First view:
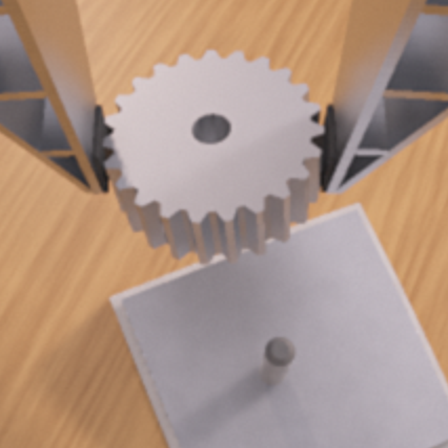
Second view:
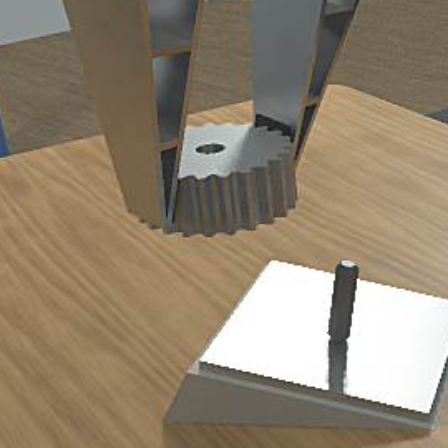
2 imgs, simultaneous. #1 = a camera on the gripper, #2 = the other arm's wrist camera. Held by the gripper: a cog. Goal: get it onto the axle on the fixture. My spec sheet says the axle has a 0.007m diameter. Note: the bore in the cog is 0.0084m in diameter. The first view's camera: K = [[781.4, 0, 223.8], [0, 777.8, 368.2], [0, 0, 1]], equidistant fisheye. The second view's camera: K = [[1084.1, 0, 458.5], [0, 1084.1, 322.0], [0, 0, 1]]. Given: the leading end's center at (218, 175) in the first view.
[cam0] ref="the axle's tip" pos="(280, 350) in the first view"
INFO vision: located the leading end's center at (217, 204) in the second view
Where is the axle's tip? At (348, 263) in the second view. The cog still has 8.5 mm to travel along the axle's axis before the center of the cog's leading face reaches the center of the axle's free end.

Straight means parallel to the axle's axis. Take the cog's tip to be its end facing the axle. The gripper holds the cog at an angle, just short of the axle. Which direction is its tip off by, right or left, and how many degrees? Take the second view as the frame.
Right, 10.2 degrees

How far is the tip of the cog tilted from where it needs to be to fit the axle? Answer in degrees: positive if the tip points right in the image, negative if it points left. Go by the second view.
+10.2°

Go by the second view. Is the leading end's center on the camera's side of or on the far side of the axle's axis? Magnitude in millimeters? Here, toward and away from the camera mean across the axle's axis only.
Far side, 12 mm

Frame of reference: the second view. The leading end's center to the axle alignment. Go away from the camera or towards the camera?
Towards

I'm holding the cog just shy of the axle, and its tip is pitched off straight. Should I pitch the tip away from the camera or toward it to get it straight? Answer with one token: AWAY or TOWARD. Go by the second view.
AWAY
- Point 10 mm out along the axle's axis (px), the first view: (284, 339)
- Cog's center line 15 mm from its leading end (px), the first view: (212, 135)
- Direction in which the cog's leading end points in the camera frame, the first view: [0.07, 0.36, 0.93]
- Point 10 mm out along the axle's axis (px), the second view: (352, 233)
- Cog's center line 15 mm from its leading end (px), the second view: (211, 156)
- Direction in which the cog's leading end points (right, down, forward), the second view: [0.01, 0.87, 0.49]
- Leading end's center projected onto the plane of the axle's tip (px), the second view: (215, 230)
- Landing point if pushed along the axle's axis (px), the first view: (218, 191)

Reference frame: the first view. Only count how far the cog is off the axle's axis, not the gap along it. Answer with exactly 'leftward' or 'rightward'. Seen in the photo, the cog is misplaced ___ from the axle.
leftward

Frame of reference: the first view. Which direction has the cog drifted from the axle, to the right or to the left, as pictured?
It has drifted to the left.

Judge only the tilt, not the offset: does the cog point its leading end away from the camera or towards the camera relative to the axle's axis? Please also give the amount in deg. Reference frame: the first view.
Towards, 8.4 degrees

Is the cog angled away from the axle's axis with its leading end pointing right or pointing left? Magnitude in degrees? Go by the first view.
Right, 5.9 degrees

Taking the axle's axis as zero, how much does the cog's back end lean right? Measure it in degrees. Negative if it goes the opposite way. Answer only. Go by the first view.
-5.9
